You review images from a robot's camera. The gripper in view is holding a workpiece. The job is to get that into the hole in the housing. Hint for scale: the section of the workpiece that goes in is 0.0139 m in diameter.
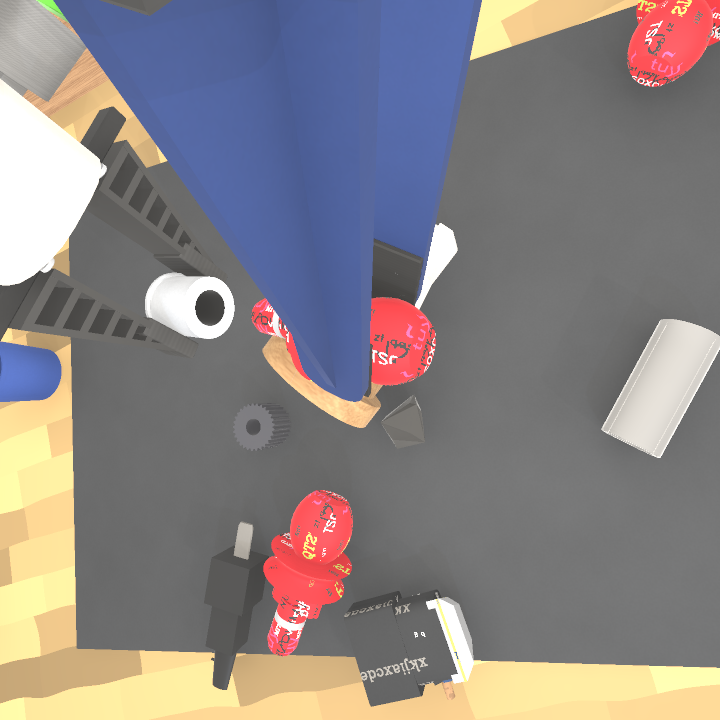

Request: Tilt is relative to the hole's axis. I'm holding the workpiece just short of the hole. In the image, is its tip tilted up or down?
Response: Up
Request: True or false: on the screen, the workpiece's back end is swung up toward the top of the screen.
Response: False
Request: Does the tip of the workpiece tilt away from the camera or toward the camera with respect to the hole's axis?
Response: away
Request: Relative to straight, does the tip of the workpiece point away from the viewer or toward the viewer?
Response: away
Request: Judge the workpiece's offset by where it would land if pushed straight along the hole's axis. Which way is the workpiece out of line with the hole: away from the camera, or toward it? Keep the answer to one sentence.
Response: It is out of line away from the camera.
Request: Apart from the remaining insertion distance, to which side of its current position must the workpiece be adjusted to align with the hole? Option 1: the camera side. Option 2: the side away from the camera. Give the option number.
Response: 1
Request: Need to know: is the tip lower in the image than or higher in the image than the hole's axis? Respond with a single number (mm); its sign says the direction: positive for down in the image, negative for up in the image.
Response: 1
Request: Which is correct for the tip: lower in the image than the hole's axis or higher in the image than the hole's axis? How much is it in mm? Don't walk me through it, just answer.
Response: lower, 1 mm
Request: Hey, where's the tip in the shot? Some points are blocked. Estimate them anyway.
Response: (262, 314)
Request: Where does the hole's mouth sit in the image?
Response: (210, 308)
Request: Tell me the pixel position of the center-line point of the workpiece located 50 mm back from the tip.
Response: (367, 337)
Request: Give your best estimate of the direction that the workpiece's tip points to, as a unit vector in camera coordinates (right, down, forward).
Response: [-0.81, -0.19, 0.55]
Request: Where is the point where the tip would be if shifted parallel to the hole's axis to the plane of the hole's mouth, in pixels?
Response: (213, 310)
